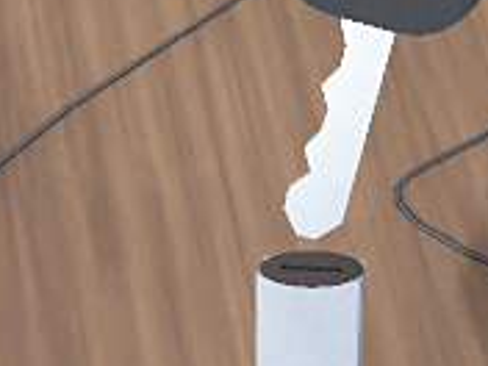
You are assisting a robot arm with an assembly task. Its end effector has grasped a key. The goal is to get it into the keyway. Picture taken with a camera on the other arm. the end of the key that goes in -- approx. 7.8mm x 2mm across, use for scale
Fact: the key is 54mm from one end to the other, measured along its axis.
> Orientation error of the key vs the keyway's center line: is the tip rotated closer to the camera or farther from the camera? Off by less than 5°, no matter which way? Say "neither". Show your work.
If it were straight, the key would be seen about 71° from end-on
It's seen about 70° from end-on
Its rear end leans 71 - 70 = 1° closer to the camera, so its tip points farther from the camera
Answer: neither
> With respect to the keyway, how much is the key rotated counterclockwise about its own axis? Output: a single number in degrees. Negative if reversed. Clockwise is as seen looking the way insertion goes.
2
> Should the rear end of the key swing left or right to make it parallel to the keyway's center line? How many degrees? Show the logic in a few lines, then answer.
Tip at [306, 234]
20 mm back along its center line: [346, 86]
If it were straight, that would be at [308, 80]
The difference has a component of 37.9 px right
At about 8.11 px/mm, that's 37.9 / 8.11 = 4.7 mm
Its rear end leans asin(4.7 / 20) = 14° that way, so its tip points left
Answer: 14° left
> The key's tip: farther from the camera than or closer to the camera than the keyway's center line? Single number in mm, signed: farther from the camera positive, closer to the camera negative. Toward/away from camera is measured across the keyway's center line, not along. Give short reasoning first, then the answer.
Tip at [306, 234], keyway at [311, 268]
Gap along the axis ≈ 5.3 mm
Pushed straight in, it lands at [306, 272]
Its miss has a component of 4.5 px closer to the camera
Scale that way ≈ 2.7 px/mm
Offset = 4.5 / 2.7 = 1.7 mm
Answer: -1.7
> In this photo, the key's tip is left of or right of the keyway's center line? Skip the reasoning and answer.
left
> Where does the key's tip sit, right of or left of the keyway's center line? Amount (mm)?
0.7 mm left
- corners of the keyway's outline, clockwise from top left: [282, 263], [343, 266], [342, 273], [279, 270]
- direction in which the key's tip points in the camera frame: [-0.26, 0.93, 0.27]
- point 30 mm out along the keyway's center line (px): [314, 40]
